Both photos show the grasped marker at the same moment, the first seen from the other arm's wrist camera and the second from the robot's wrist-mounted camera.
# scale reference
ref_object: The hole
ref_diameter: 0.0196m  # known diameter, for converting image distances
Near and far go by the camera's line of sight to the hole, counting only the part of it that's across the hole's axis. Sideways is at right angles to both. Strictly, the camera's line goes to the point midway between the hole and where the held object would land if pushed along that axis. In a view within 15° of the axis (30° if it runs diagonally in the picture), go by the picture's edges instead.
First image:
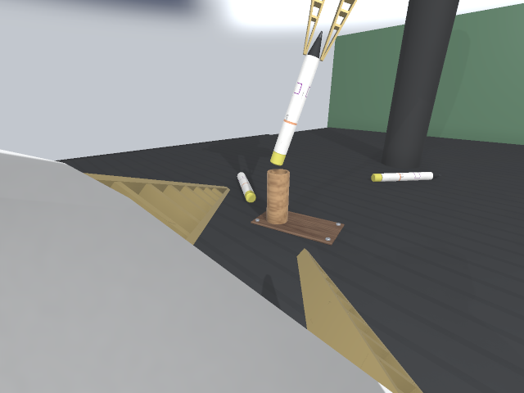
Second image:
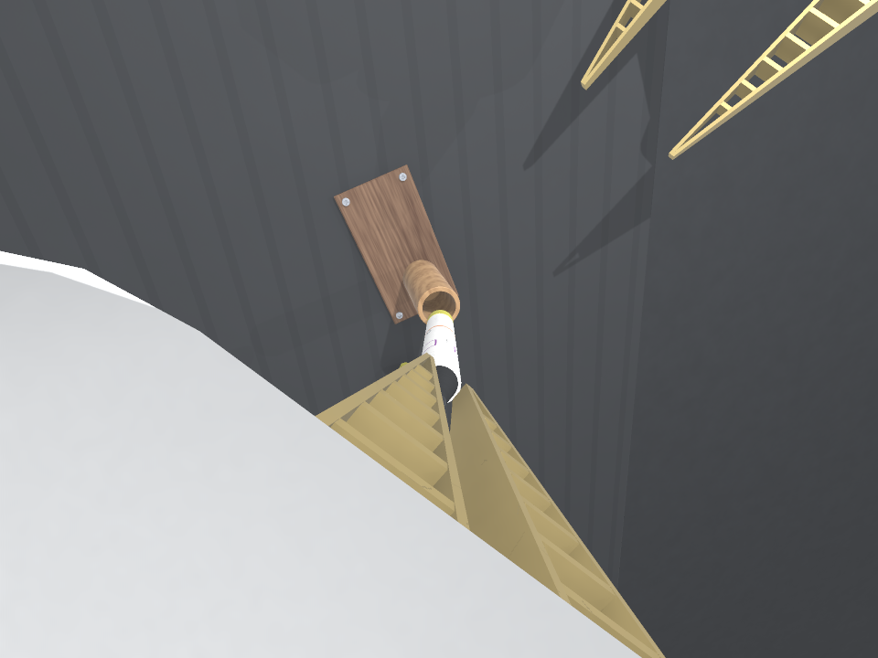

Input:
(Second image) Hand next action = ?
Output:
Tilt the grasped marker's back end 5° right and 17° away from the camera, pivoting on its leading end. Move the grasped marker 4 mm right and 4 mm towards the camera. Then slide it straight in.
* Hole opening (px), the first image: (278, 171)
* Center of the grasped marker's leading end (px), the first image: (276, 163)
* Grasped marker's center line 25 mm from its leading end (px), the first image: (283, 141)
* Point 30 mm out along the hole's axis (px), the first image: (279, 144)
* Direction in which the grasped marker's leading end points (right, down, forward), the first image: [-0.30, 0.88, 0.37]
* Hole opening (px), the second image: (439, 307)
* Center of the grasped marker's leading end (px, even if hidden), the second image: (440, 322)
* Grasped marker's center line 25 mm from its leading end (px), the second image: (440, 331)
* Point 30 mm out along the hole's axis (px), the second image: (451, 328)
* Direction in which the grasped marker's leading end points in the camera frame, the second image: [0.01, -0.20, 0.98]
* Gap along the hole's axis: 8 mm
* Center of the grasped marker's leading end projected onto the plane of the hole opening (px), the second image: (437, 317)
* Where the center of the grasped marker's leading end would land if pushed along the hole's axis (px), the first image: (275, 170)
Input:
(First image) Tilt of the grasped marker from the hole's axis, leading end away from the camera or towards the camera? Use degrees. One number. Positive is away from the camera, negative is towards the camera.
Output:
1
